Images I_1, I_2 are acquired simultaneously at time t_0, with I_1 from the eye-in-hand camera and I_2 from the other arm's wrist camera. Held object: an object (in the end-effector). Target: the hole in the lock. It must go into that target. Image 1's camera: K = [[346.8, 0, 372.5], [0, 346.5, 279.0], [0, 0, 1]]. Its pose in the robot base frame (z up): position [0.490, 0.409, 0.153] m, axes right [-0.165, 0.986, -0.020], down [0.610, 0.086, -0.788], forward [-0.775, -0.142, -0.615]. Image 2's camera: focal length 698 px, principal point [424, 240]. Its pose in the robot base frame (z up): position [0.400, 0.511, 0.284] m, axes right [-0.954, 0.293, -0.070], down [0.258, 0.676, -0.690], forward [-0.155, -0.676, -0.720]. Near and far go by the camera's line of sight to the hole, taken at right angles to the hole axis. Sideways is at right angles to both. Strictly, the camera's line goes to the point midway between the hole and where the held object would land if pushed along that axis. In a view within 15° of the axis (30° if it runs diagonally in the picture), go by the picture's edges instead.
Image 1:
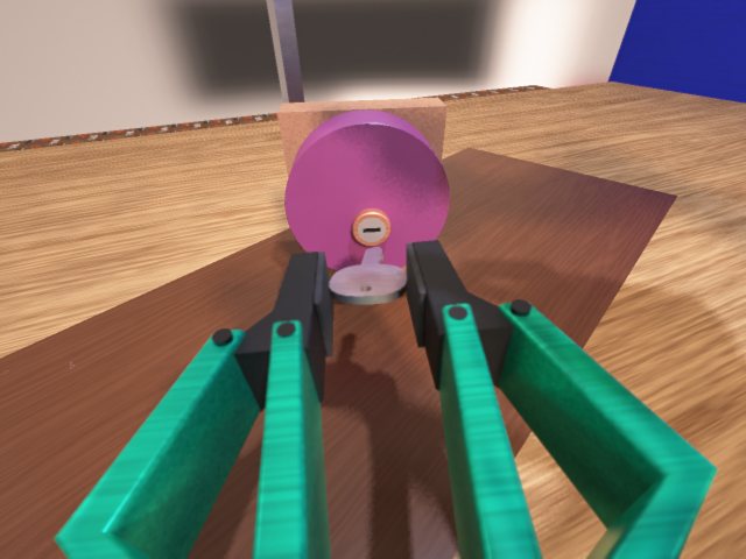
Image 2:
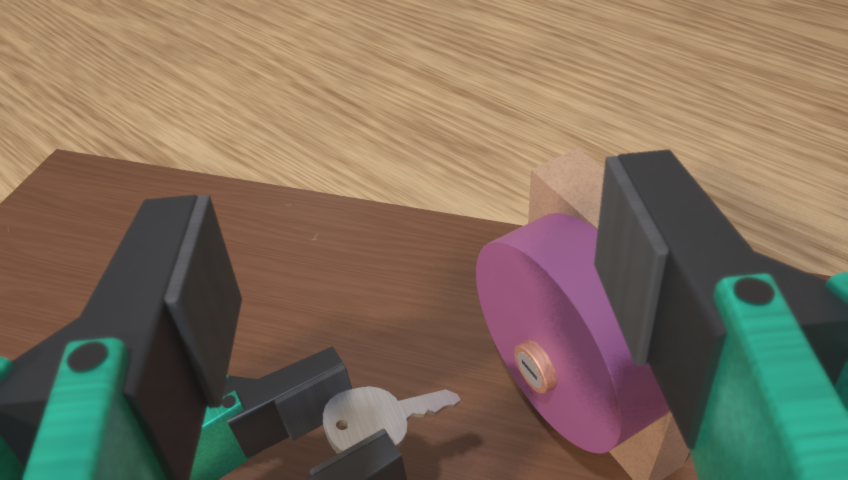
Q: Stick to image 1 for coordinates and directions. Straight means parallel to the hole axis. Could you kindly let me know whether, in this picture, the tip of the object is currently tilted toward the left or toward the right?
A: The tip is tilted toward the right.
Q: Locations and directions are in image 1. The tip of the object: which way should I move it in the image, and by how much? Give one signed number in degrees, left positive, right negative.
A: 7.5°
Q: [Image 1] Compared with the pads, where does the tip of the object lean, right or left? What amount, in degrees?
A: Right, 8.3°
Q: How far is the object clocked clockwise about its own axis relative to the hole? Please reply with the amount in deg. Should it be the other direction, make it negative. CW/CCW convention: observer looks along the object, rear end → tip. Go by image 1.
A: -2.7
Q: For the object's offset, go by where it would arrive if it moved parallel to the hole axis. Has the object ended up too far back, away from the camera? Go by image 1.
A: No
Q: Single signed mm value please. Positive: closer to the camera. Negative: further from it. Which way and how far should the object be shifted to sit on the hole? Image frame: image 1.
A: -8.1
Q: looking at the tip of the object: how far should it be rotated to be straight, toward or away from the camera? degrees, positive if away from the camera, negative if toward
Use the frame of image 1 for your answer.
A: -14.3°
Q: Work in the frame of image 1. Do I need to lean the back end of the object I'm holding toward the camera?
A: No.
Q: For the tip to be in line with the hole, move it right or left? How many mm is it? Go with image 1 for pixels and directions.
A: Left, 1.1 mm
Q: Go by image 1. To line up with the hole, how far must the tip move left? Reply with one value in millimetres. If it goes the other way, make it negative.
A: +1.1
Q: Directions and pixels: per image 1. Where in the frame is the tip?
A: [376, 249]
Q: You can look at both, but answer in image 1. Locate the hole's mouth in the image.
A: [371, 230]
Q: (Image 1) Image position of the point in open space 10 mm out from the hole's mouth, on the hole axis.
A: [373, 240]
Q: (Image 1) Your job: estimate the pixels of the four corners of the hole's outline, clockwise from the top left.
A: [362, 228], [380, 227], [380, 231], [363, 232]
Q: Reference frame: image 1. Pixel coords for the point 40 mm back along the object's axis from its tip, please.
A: [366, 290]
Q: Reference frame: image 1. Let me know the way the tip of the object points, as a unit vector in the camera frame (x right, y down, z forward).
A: [0.09, -0.42, 0.90]
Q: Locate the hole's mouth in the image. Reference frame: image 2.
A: [529, 369]
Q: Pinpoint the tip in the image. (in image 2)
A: [458, 398]
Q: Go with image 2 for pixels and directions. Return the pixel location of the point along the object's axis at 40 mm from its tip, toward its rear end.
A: [347, 426]
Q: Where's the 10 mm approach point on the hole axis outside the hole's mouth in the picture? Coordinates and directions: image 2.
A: [507, 382]
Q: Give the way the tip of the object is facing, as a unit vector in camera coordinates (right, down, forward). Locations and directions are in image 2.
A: [0.92, -0.14, 0.37]
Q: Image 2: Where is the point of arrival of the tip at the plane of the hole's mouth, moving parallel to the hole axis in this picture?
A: [530, 357]
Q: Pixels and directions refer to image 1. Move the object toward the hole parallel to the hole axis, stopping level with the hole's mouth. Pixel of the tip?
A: [371, 215]
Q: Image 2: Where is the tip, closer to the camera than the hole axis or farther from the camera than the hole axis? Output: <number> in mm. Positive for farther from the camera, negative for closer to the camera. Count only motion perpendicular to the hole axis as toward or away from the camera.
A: -7.4
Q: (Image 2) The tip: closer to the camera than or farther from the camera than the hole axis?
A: Closer
